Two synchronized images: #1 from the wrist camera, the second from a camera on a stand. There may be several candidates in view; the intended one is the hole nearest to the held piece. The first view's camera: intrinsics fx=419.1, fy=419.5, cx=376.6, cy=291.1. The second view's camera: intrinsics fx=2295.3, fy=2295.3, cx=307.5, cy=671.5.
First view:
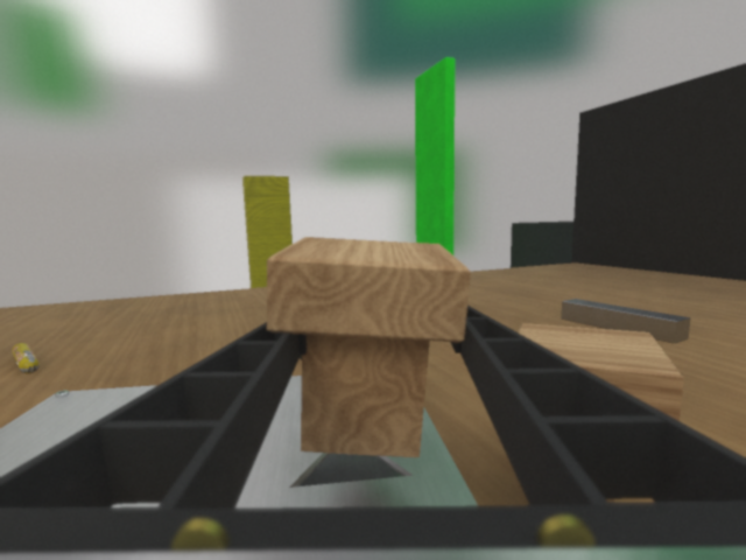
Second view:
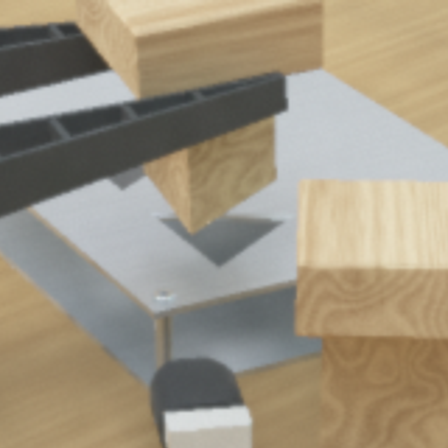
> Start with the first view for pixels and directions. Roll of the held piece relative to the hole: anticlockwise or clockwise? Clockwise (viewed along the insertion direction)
clockwise
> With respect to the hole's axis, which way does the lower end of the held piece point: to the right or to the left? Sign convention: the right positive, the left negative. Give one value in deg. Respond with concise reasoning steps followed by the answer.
Lower end at (361,436)
50 mm back along its center line: (368,291)
If it were straight, that would be at (356,289)
The difference has a component of 11.8 px to the right
At about 3.21 px/mm, that's 11.8 / 3.21 = 3.7 mm
Its back end leans asin(3.7 / 50) = 4° that way, so its lower end points to the left
Final answer: -4
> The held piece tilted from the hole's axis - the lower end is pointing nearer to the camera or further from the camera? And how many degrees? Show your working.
Lower end at (361,436)
50 mm back along its center line: (368,291)
If it were straight, that would be at (356,289)
The difference has a component of 1.7 px nearer to the camera
At about 0.54 px/mm, that's 1.7 / 0.54 = 3.1 mm
Its back end leans asin(3.1 / 50) = 4° that way, so its lower end points further from the camera
Final answer: 4 degrees further
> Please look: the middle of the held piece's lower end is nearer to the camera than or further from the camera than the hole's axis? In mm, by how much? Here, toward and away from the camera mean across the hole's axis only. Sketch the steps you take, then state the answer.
The first view: lower end at (361,436), hole at (349,461)
The second view: lower end at (204,197), hole at (221,231)
Let g be the gap along the axis, d the offset away from the first view's camera, and s the offset to the right in the first view
s ≈ 4.2 mm
In the first view it looks 7.3 mm out along the axis: 0.85 g + 0.52 d - 0.01 s = 7.3
In the second view it looks -4.6 mm across the axis (right is positive): 0.91 d + 0.42 s = -4.6
Solving: g = 12.9 mm, d = -7.0 mm
Final answer: 7.0 mm nearer
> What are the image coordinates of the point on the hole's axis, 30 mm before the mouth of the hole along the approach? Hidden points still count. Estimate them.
(347,381)
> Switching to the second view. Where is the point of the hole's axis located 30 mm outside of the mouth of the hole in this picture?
(220,128)
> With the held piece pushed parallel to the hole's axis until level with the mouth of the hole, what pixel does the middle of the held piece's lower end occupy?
(204,241)
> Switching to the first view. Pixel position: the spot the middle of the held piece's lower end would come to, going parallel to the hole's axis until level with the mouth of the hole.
(362,472)
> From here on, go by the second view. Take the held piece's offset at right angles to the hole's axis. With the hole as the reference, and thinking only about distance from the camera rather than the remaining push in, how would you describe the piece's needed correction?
Further from the camera
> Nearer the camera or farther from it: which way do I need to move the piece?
Farther from it.
